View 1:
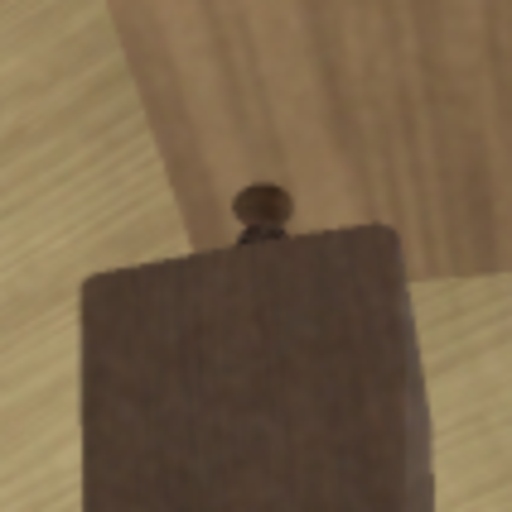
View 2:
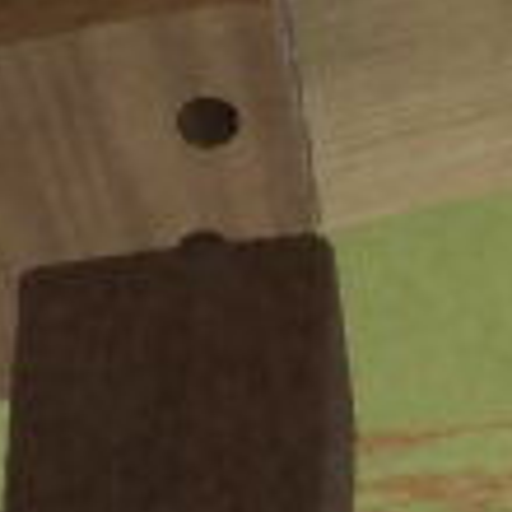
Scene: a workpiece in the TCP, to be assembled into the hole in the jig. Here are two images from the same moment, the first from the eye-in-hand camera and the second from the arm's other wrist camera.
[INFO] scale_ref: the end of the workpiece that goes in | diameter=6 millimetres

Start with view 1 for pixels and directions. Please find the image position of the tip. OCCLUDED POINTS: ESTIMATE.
(263, 242)
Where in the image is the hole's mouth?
(263, 207)
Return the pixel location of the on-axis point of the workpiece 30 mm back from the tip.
(268, 443)
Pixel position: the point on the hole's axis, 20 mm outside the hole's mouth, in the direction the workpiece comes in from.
(259, 314)
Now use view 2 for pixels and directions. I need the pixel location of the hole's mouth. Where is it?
(208, 122)
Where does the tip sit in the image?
(204, 249)
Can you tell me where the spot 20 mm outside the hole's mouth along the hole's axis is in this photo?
(210, 221)
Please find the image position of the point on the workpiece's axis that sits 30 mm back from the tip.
(193, 444)
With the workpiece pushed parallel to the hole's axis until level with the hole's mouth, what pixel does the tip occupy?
(203, 170)
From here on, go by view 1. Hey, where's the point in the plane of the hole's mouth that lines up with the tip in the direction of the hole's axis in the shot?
(266, 161)
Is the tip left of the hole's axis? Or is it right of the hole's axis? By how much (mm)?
Right, 0.1 mm
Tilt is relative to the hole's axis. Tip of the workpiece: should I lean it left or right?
Right.
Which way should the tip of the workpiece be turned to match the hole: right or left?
Right
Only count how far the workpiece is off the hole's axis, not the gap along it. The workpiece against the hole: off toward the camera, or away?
toward the camera
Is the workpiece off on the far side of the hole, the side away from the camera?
No
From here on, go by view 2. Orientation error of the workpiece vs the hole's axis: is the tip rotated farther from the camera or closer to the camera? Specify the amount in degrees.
0 deg
